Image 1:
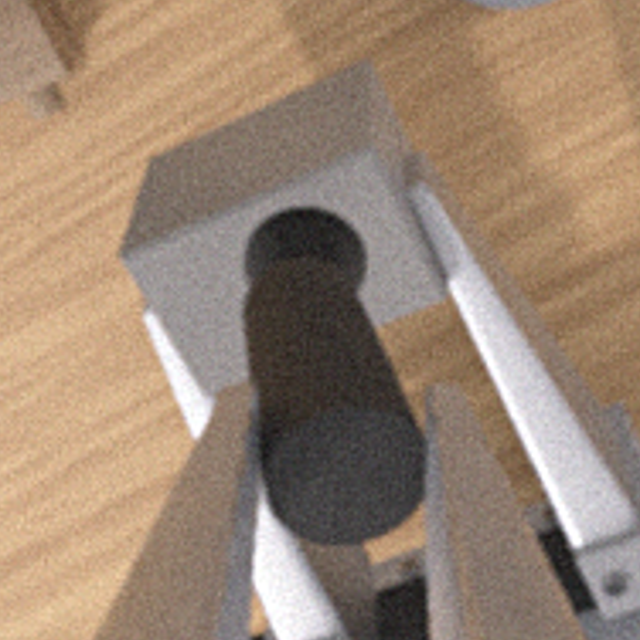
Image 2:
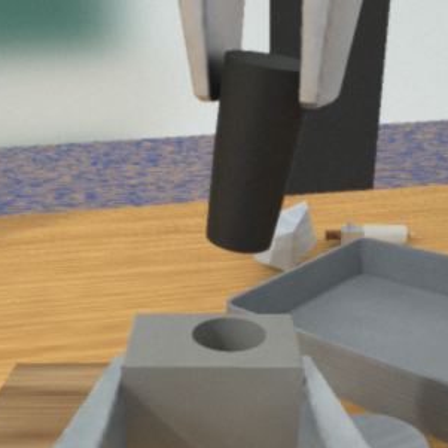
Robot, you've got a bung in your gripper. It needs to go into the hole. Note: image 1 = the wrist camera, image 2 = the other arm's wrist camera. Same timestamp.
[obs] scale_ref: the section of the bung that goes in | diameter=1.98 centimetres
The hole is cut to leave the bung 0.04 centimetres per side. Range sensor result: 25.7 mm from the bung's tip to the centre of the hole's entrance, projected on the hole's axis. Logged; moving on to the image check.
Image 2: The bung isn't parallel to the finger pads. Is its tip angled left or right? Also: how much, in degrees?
9° left
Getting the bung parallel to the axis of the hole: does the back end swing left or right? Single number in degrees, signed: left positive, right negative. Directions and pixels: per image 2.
8
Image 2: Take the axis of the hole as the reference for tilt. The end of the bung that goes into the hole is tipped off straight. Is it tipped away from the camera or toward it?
away
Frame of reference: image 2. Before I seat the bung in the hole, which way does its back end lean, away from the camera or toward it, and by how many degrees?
Toward the camera, by 5 degrees.
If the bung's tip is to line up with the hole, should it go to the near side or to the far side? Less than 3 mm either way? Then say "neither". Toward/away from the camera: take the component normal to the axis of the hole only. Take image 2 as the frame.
near side
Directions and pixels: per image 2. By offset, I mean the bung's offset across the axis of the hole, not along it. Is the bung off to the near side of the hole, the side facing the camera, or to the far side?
far
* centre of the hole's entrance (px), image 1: (305, 263)
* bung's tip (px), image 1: (300, 310)
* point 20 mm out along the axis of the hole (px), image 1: (302, 320)
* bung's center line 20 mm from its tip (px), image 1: (320, 380)
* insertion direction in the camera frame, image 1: [0.01, -0.52, 0.86]
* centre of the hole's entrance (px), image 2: (229, 333)
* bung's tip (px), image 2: (238, 239)
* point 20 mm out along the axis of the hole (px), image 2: (230, 265)
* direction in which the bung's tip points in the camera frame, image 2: [-0.14, 0.82, 0.56]
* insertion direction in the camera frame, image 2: [0.00, 0.87, 0.49]
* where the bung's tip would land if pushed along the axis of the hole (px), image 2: (236, 326)
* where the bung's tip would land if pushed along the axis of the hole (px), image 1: (305, 236)
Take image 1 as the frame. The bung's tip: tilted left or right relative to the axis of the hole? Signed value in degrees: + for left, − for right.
10
